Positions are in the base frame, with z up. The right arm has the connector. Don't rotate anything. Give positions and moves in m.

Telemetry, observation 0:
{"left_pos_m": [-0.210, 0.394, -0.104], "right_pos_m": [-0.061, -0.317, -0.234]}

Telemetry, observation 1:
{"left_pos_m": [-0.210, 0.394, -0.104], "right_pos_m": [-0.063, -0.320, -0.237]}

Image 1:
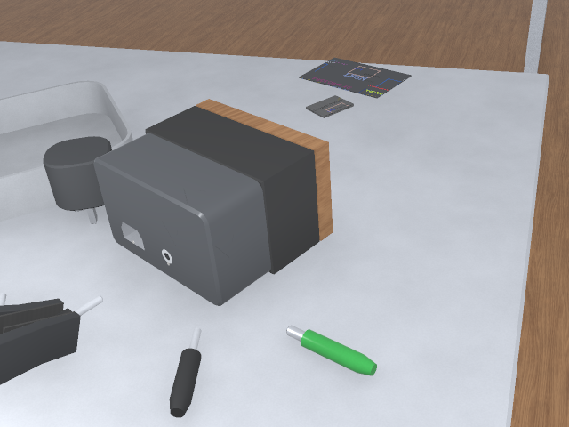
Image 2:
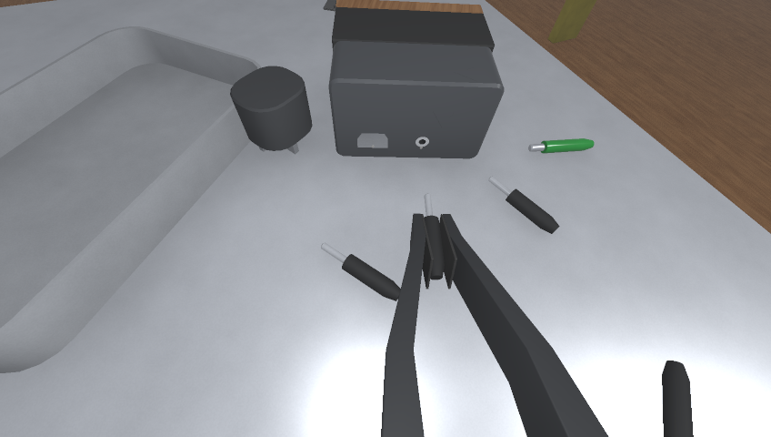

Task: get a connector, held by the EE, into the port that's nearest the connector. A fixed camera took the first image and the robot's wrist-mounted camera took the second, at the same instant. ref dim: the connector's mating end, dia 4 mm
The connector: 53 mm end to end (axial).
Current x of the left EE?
-0.210 m
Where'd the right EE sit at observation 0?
[-0.061, -0.317, -0.234]
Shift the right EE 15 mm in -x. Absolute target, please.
[-0.078, -0.320, -0.237]
